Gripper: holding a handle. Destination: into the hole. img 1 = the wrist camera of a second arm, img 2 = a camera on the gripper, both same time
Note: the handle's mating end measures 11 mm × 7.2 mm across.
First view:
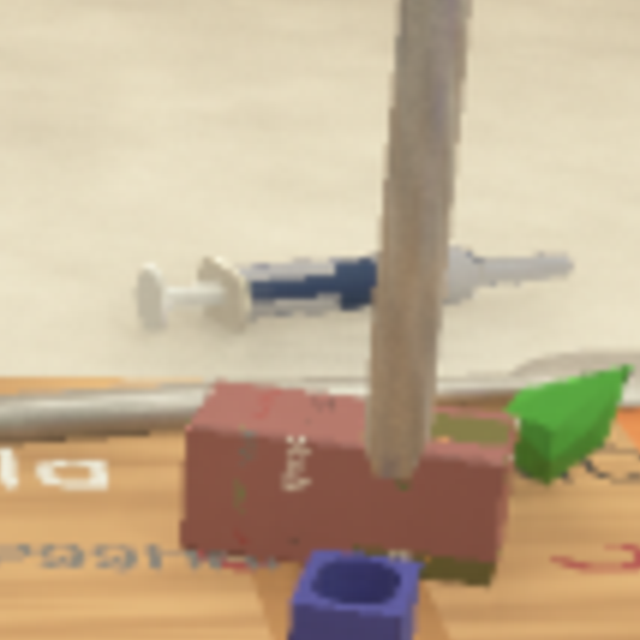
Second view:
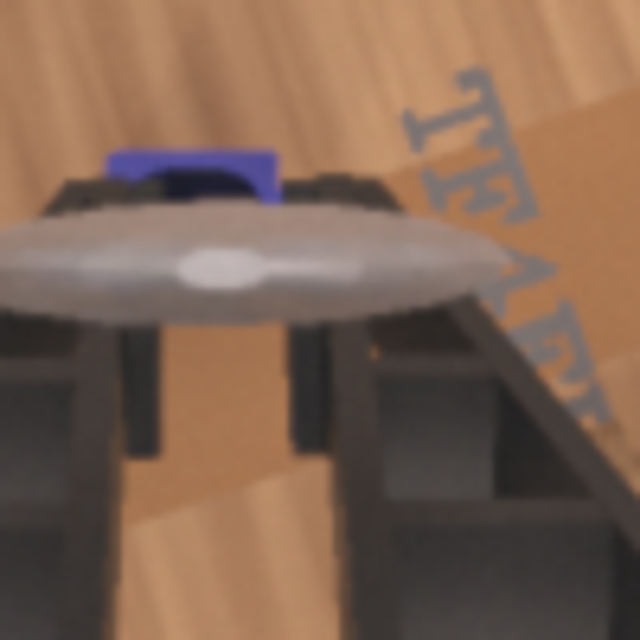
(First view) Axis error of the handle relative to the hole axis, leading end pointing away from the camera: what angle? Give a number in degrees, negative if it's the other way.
0.0

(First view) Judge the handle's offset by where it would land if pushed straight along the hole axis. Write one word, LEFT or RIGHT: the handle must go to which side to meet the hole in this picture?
LEFT

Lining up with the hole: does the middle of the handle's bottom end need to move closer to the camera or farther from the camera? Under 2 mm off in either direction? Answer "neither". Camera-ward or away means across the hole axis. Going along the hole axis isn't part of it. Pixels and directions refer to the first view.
Closer

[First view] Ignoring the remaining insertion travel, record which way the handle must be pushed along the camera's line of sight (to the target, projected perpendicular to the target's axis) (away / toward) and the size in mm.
Toward, 2 mm
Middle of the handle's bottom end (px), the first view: [394, 469]
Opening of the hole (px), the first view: [357, 581]
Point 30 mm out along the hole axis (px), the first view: [378, 328]
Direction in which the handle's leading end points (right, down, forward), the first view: [-0.06, 0.89, 0.45]
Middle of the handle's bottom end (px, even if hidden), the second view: [223, 248]
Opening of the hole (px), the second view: [193, 218]
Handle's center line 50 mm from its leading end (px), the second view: [223, 251]
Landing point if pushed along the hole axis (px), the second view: [223, 247]
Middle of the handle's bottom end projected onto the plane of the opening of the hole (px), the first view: [384, 575]

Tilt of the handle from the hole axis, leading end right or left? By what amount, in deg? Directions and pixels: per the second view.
0.0°
